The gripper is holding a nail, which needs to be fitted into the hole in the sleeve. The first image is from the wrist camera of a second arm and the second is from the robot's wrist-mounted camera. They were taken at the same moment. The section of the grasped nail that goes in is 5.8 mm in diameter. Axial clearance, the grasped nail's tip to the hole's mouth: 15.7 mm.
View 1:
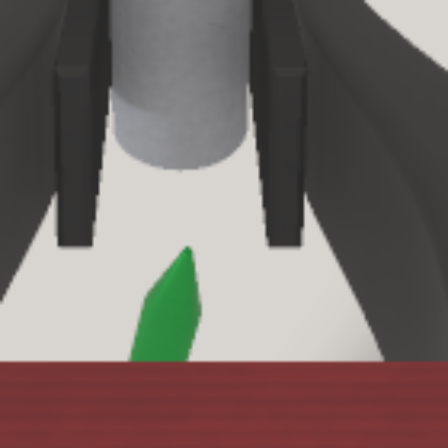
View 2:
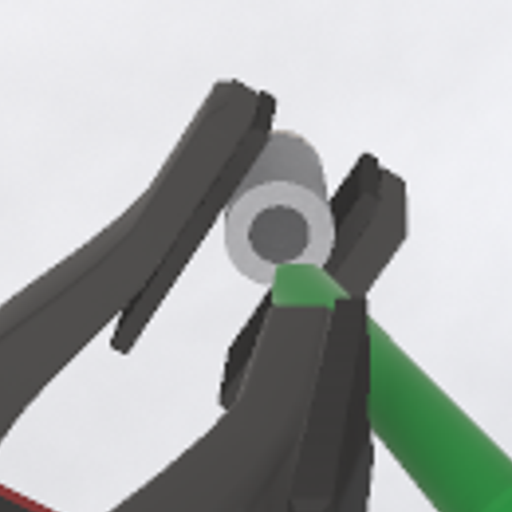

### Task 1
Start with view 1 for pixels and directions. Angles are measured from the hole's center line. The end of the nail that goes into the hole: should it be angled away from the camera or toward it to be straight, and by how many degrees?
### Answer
Away from the camera, 8°
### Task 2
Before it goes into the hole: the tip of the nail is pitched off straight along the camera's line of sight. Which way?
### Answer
Toward the lens
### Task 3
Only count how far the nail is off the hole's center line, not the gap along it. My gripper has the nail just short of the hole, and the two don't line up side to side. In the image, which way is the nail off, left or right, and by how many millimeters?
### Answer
Right, 1 mm
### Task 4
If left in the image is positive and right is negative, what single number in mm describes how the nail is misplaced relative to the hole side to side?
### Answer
-1 mm
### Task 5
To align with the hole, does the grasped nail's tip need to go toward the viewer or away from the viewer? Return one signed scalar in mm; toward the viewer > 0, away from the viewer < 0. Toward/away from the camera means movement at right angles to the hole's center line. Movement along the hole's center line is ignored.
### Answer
1
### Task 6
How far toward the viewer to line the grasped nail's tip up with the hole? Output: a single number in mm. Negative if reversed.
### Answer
1
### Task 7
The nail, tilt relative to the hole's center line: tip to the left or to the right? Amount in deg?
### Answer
Right, 10°
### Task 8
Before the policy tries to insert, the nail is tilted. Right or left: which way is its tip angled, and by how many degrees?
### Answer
Right, 10 degrees
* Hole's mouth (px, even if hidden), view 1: [180, 123]
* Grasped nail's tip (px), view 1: [188, 250]
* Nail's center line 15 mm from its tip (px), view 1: [162, 345]
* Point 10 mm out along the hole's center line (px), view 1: [180, 211]
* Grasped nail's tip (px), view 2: [279, 268]
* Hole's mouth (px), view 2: [279, 234]
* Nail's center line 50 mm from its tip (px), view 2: [454, 463]
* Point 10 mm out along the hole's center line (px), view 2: [280, 262]
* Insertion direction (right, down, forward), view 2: [-0.13, -0.22, 0.97]
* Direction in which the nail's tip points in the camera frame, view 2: [-0.35, -0.18, 0.92]
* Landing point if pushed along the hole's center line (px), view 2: [277, 224]
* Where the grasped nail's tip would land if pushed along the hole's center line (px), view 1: [189, 117]
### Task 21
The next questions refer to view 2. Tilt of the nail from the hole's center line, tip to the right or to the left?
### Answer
Left
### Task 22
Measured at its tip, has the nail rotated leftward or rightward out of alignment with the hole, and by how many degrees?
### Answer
Leftward, 13°
